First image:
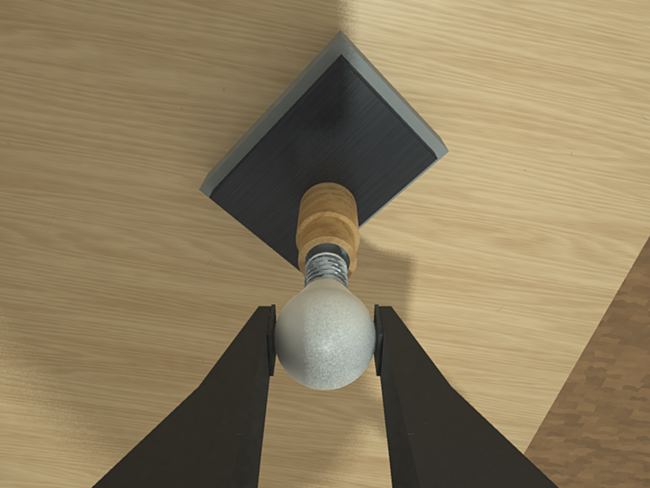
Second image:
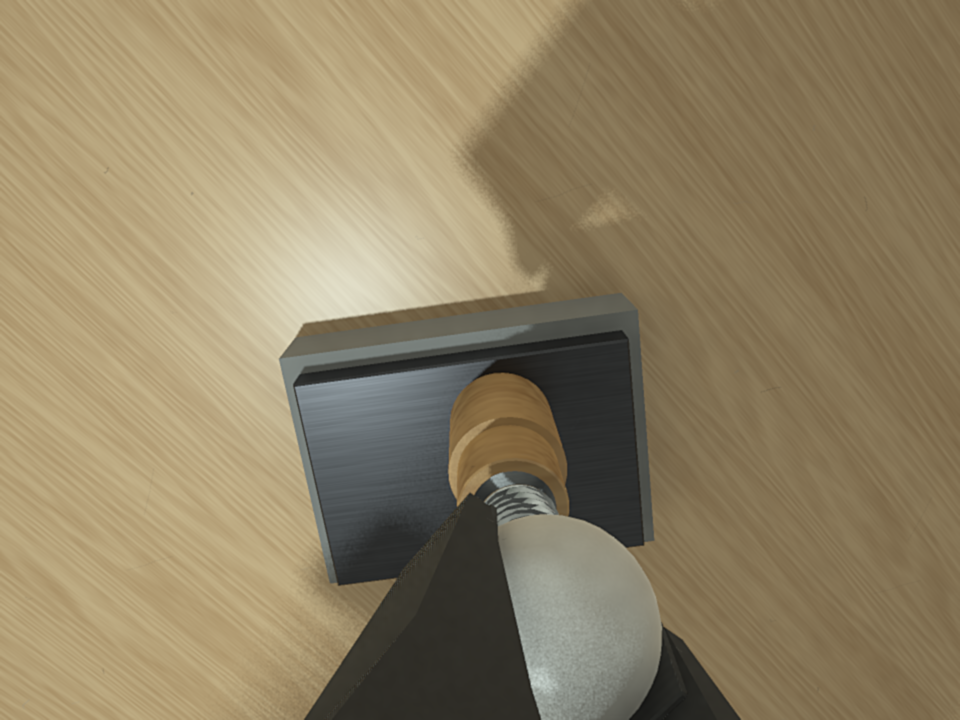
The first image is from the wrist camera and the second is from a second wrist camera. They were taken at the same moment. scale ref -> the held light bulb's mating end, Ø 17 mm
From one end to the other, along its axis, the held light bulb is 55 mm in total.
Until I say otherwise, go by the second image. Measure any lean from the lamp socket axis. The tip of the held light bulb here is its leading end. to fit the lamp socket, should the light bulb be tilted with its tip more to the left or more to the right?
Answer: right
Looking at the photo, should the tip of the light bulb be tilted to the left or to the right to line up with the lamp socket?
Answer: To the right.
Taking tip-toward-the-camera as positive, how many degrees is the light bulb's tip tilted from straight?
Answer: -4 degrees
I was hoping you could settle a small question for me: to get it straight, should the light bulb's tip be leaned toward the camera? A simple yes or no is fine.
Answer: Yes
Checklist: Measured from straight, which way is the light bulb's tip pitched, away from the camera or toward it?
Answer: The tip is pitched 4° away from the camera.
